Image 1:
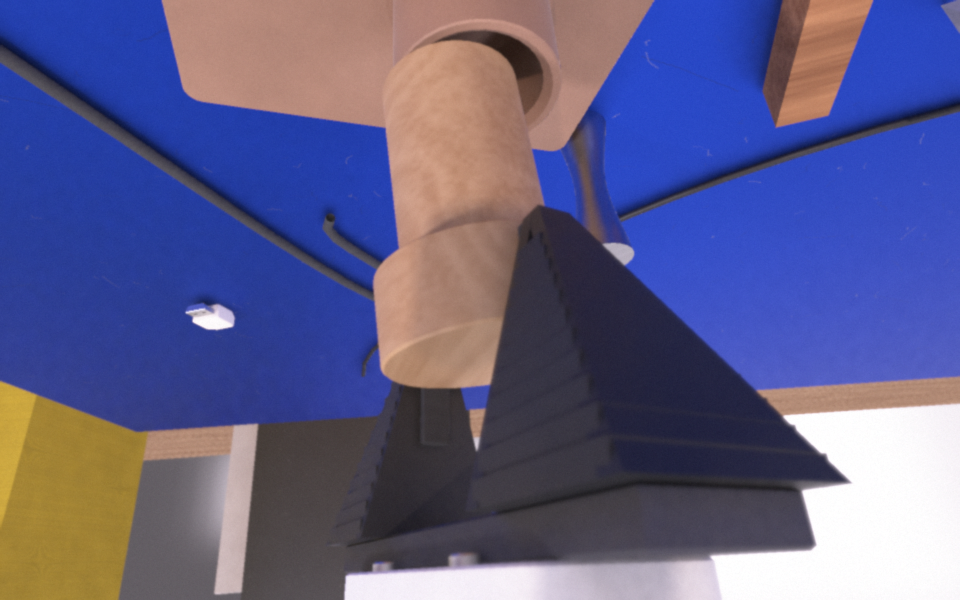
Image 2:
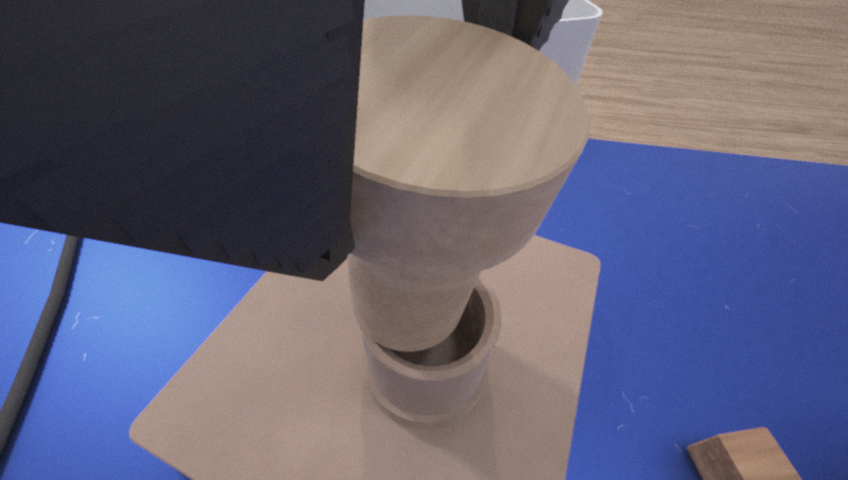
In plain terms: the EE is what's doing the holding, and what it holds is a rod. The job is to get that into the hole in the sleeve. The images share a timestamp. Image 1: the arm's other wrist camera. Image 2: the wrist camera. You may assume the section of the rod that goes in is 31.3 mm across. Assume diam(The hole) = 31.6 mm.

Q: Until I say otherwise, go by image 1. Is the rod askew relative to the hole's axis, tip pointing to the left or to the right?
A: Left

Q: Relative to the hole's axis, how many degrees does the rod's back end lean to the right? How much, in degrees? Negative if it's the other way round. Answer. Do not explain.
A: 5
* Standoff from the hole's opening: 2 mm

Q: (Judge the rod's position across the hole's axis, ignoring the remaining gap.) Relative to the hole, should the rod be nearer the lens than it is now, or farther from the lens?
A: Farther

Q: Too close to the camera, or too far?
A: Too close.

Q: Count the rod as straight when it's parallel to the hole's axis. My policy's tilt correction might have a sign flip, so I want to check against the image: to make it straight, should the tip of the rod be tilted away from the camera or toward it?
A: The tip should be tilted away from the camera.
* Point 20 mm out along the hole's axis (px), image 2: (434, 266)
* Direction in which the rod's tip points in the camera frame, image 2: [-0.11, 0.59, 0.80]
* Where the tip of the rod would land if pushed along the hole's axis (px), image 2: (407, 299)
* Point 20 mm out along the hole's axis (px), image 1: (484, 160)
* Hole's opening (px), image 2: (430, 308)
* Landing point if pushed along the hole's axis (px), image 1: (449, 89)
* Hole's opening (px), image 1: (478, 93)
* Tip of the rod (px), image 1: (450, 94)

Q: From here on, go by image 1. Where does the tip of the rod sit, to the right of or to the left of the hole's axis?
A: Left
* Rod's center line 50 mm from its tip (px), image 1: (482, 289)
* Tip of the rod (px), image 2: (407, 296)

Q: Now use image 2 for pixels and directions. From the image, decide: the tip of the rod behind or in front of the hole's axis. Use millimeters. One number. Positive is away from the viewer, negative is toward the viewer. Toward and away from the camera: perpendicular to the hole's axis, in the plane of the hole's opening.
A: 2

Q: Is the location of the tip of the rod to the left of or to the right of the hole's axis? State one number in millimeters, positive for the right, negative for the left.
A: -6

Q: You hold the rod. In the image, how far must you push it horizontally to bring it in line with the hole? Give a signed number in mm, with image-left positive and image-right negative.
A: -6 mm
